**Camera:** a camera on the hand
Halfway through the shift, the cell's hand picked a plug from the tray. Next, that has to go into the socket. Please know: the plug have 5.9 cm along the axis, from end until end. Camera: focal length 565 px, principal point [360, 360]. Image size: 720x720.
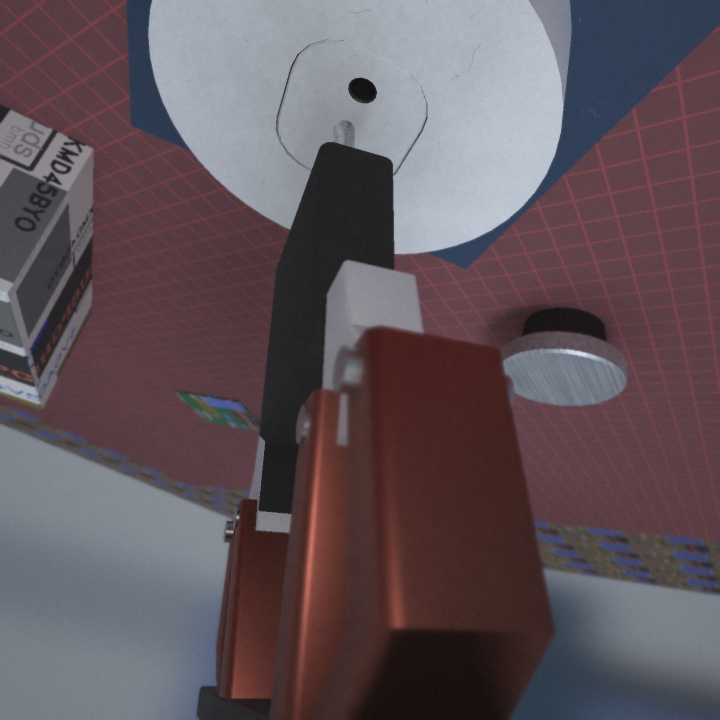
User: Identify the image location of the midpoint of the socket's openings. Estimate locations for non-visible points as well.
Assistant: [347, 124]
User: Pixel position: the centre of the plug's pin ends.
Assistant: [330, 161]
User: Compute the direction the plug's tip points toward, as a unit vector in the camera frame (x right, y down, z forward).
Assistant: [0.02, -0.88, 0.47]
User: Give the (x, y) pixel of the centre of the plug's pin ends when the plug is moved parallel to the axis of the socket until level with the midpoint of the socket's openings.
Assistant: [339, 136]
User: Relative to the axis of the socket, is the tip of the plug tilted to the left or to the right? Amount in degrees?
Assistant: Left, 11°
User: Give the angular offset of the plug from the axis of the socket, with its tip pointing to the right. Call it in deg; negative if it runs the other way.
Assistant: -11
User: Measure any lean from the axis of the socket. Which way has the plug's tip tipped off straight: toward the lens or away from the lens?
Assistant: Away from the lens, by 5°.
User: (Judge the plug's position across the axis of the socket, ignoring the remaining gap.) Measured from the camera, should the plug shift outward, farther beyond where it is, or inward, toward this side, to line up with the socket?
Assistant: Inward
